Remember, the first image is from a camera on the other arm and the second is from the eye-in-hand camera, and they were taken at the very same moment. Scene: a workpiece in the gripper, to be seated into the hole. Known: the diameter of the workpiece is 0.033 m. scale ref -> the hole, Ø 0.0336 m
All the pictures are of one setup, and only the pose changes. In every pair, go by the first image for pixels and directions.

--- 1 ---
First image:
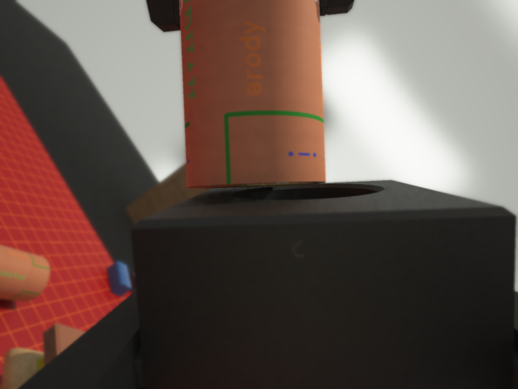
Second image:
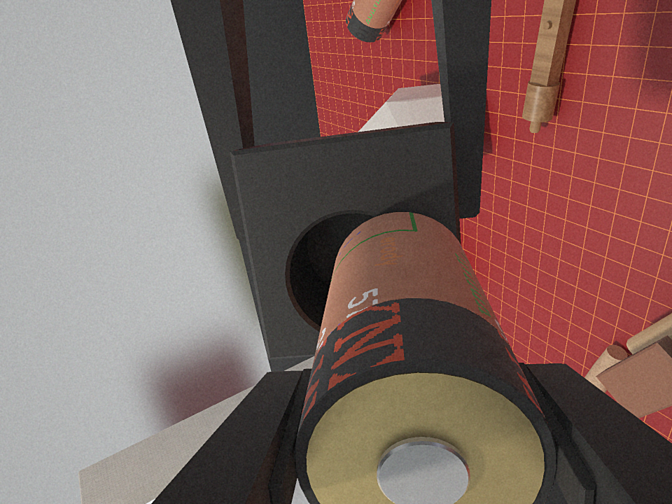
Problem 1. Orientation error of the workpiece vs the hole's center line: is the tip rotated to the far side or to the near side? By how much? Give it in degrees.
Near side, 5 degrees
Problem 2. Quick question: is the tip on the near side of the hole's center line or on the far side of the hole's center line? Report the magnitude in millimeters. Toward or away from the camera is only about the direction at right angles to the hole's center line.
Far side, 0.1 mm
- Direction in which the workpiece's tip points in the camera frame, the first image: [0.04, 1.00, 0.01]
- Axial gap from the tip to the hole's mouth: 1.5 mm

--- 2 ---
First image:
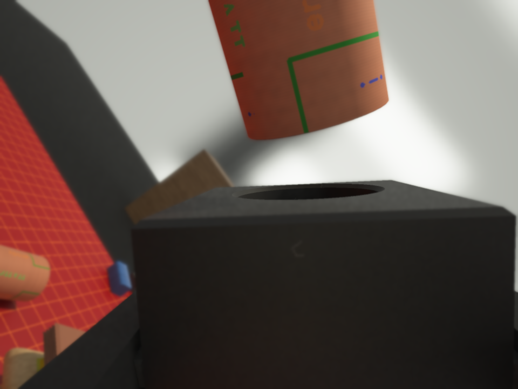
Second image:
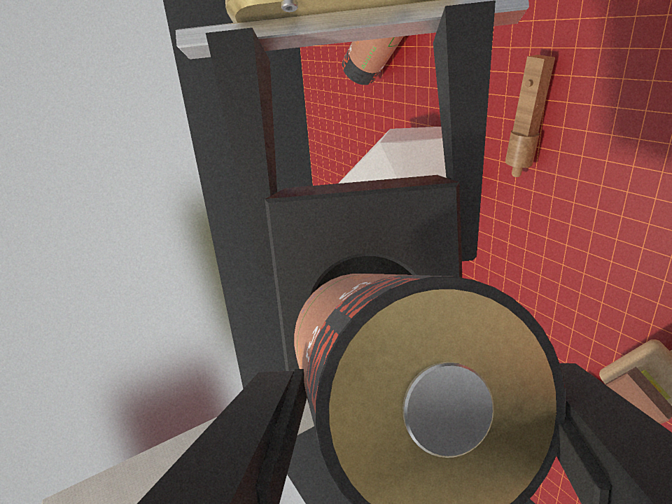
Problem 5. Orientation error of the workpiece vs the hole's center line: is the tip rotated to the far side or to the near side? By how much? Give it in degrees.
Far side, 15 degrees
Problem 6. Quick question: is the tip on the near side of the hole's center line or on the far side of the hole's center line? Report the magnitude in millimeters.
Far side, 0.6 mm
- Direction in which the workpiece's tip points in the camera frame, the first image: [0.27, 0.91, 0.32]
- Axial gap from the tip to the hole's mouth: 16.8 mm

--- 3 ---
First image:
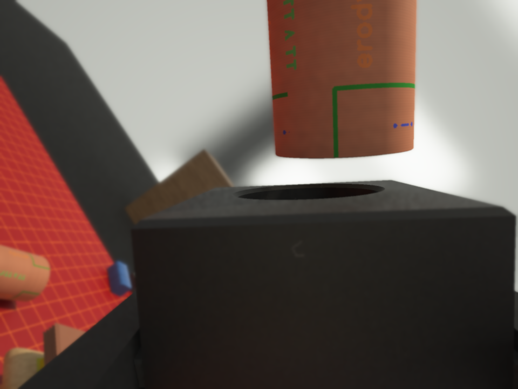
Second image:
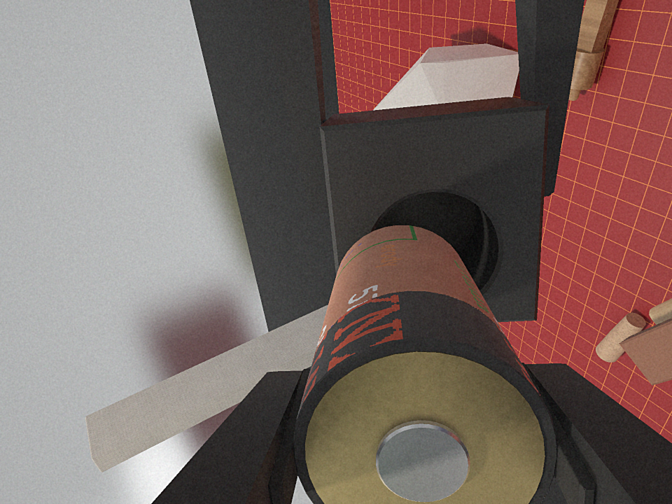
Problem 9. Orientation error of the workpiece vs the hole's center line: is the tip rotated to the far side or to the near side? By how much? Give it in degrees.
Far side, 5 degrees
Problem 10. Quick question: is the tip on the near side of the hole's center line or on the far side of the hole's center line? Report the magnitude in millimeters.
Far side, 5.9 mm
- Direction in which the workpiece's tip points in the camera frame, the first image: [0.07, 0.98, 0.19]
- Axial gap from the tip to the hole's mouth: 8.6 mm
